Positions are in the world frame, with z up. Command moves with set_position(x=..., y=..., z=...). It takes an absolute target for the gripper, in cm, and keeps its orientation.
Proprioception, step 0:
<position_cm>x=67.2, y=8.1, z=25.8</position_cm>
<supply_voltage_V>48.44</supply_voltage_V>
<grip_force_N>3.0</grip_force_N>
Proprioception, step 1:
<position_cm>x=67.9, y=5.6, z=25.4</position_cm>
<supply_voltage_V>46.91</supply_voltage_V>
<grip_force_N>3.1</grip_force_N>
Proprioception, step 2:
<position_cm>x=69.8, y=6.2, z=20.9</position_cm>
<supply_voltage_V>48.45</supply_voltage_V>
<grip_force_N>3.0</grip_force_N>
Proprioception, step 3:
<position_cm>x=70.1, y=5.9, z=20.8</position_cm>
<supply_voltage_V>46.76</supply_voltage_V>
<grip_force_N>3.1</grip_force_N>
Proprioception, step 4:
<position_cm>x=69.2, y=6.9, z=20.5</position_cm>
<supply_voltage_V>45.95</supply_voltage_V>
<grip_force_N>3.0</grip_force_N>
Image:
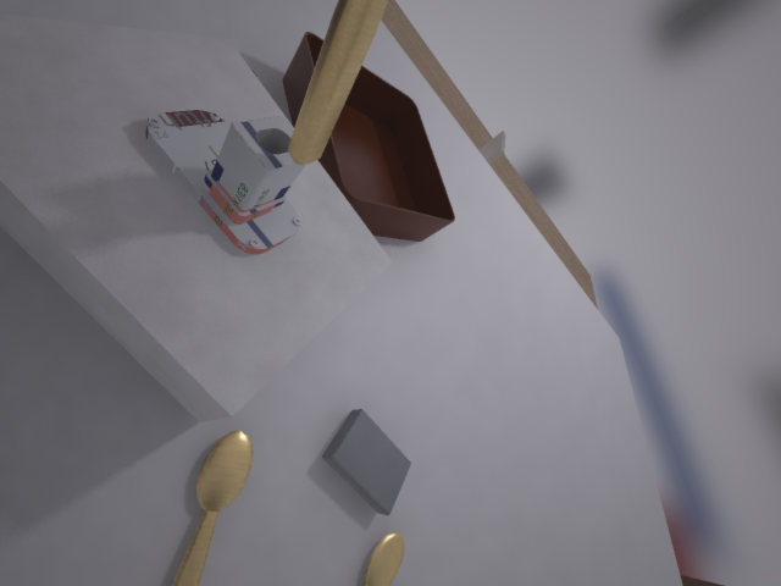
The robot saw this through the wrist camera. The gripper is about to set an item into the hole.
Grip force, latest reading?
3.0 N
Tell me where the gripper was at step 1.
x=67.9, y=5.6, z=25.4
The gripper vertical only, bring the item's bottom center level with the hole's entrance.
set_position(x=69.2, y=6.9, z=19.7)
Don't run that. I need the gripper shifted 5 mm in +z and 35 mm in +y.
set_position(x=69.2, y=10.4, z=21.0)
